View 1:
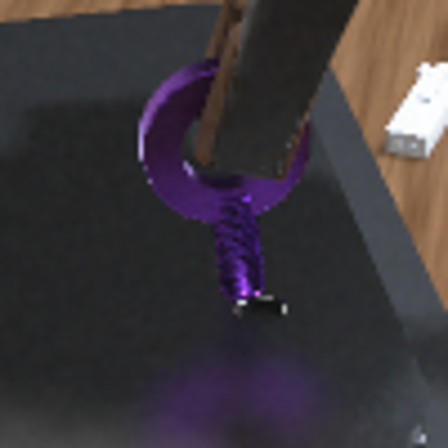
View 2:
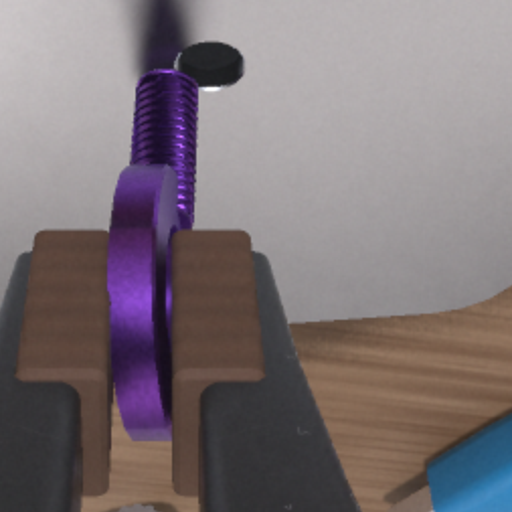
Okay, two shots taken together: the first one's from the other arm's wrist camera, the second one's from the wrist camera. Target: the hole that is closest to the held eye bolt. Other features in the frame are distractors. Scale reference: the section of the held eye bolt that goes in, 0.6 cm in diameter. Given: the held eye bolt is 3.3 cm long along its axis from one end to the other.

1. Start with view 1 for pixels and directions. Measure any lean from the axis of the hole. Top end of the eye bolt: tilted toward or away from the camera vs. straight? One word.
away

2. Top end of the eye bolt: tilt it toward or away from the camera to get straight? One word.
toward

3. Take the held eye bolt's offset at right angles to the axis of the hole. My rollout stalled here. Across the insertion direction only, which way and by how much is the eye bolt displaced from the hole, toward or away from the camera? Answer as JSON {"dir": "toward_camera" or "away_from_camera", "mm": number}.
{"dir": "away_from_camera", "mm": 4}

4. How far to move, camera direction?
4 mm toward the camera.

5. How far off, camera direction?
4 mm too far from the camera.

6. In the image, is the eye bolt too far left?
Yes

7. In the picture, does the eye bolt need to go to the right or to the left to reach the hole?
It needs to go to the right.

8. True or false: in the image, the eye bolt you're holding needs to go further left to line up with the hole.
False

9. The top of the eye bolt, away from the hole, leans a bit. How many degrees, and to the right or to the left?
4° to the left
